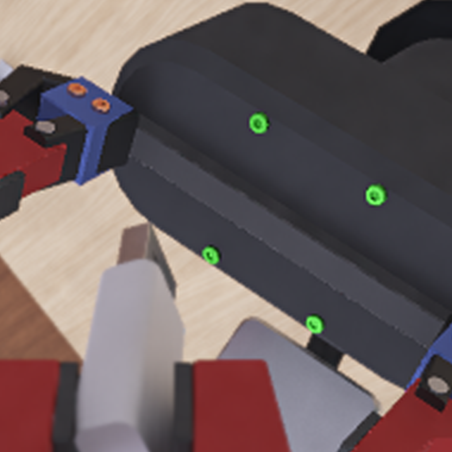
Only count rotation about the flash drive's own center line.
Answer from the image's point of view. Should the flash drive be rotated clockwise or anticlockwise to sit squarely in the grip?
Clockwise
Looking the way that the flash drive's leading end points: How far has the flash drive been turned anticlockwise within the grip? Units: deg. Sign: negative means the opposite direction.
19
